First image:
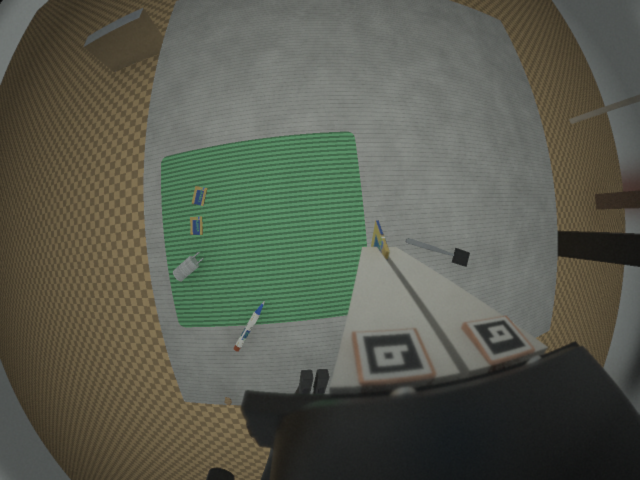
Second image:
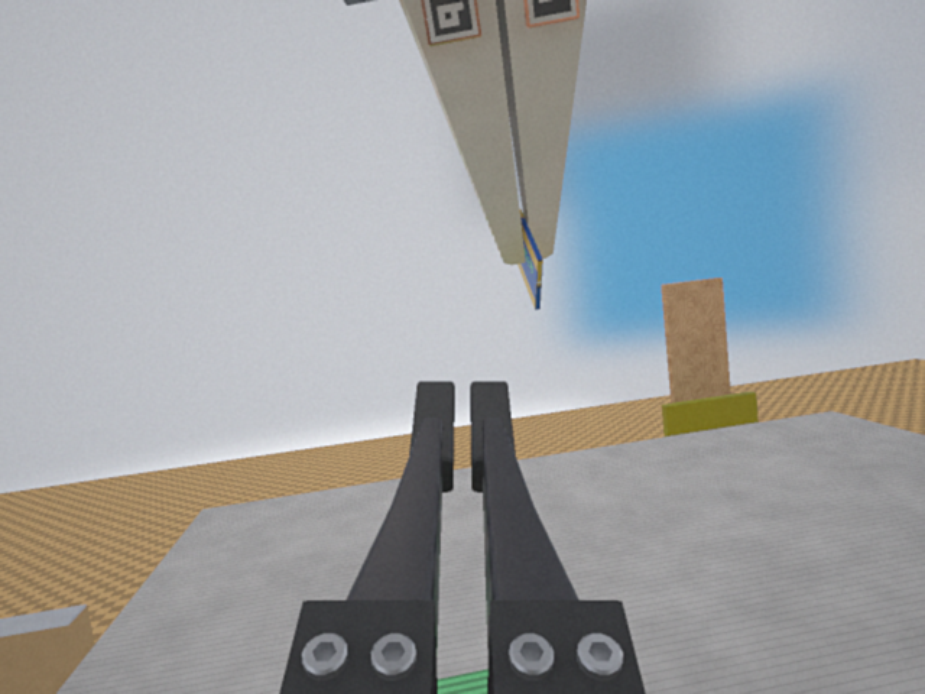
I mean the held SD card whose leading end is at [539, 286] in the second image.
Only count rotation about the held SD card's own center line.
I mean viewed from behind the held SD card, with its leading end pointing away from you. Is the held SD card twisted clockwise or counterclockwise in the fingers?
counterclockwise

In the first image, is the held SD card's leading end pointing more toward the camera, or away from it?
away
